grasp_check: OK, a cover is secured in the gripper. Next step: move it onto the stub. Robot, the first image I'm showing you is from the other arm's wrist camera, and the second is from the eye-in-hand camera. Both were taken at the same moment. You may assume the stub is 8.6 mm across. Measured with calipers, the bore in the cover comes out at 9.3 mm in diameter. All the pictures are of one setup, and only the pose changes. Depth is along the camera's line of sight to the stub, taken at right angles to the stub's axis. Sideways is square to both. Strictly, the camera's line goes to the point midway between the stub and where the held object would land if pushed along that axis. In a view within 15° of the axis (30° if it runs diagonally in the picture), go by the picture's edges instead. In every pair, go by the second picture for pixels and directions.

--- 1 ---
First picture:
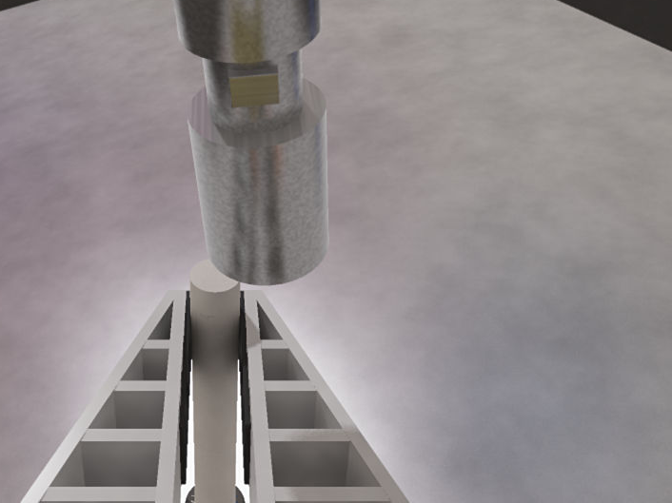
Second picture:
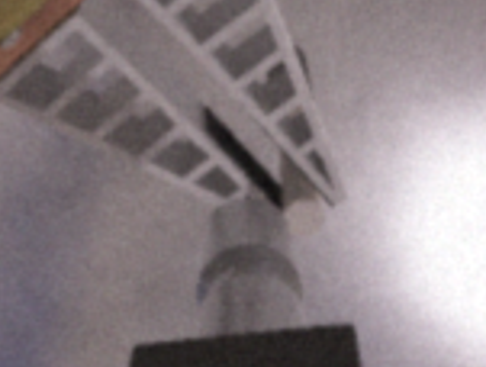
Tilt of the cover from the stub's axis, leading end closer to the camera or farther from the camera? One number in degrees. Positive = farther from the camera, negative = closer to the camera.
7
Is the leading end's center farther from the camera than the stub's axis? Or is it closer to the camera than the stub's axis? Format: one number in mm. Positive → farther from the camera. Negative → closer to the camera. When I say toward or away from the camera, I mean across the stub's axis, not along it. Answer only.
-3.3
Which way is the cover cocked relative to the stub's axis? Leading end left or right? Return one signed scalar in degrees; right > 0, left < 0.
-2
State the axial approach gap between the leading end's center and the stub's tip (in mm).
14.5 mm

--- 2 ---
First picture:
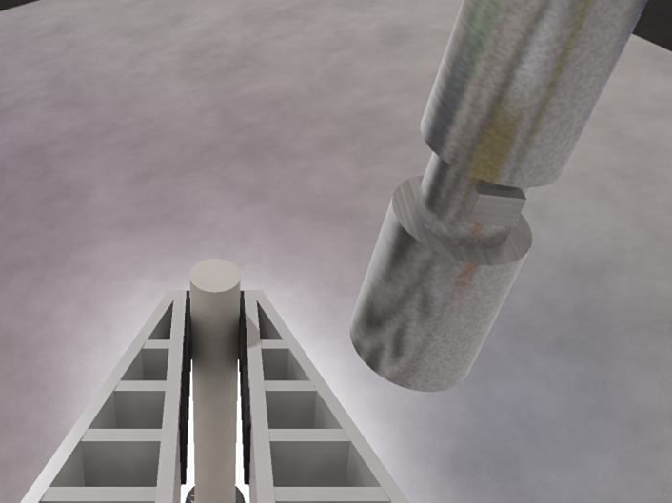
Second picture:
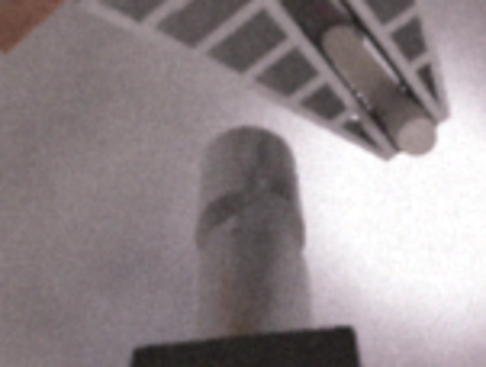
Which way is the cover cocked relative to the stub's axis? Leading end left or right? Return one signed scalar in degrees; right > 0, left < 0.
8
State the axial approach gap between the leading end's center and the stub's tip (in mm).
2.8 mm

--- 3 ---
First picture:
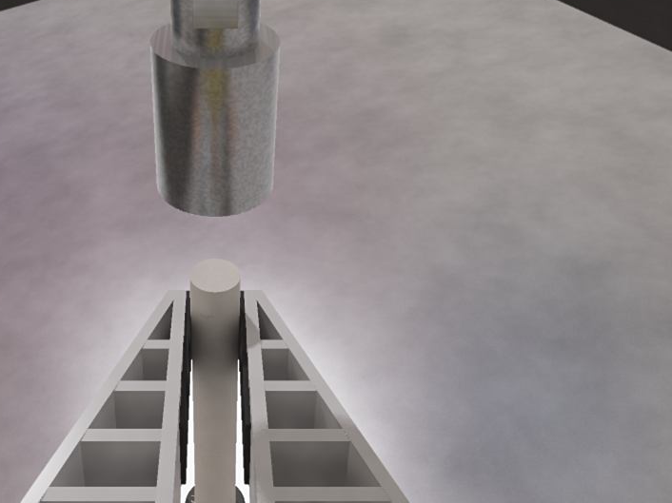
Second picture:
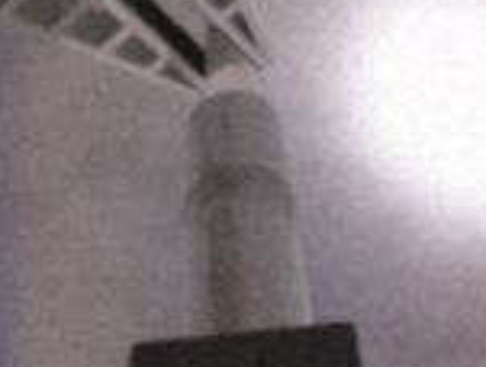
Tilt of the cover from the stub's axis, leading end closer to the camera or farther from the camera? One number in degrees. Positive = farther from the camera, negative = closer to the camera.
0
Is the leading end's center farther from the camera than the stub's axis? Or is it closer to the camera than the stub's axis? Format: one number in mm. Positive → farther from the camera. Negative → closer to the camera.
-0.1
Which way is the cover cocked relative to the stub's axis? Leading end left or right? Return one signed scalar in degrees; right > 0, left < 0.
0
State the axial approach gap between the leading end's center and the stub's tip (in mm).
18.7 mm

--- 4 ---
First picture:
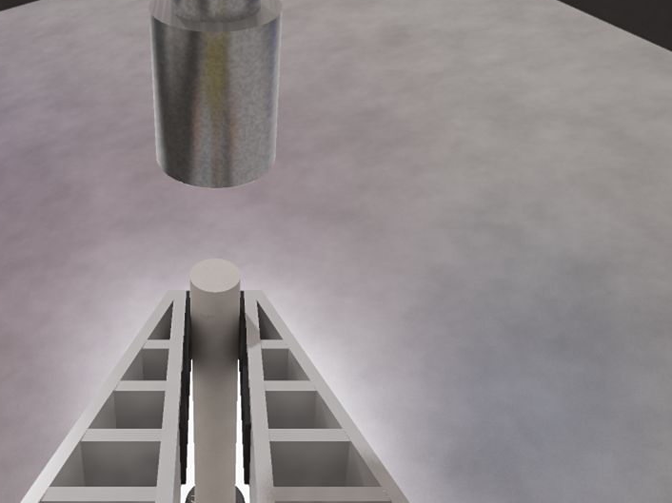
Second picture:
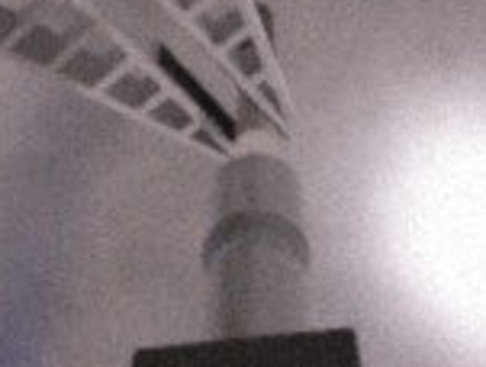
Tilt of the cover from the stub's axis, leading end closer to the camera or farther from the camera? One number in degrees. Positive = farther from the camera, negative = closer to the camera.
0
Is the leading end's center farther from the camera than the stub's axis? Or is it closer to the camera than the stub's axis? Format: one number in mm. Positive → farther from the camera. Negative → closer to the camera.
-0.1
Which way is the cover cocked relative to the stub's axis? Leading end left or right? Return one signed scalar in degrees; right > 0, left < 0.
0
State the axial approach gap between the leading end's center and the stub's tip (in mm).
23.8 mm

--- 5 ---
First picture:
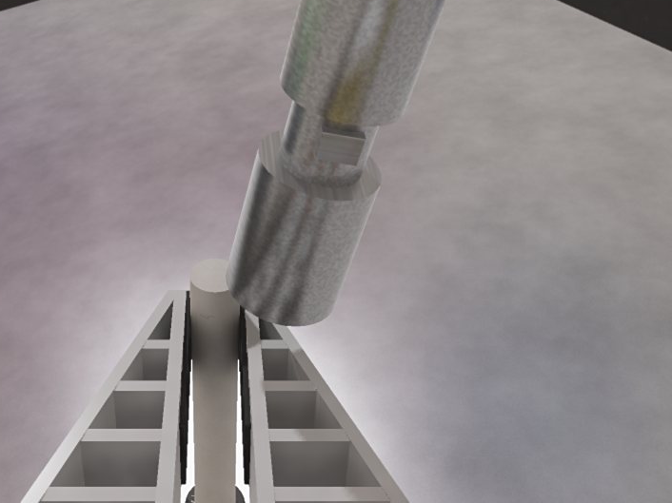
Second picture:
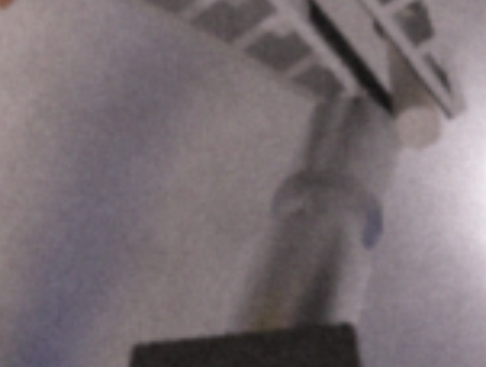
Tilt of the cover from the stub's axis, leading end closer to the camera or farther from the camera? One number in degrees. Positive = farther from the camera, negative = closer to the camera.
-5
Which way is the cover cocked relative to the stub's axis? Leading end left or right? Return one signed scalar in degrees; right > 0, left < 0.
10
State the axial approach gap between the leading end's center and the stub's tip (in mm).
3.0 mm
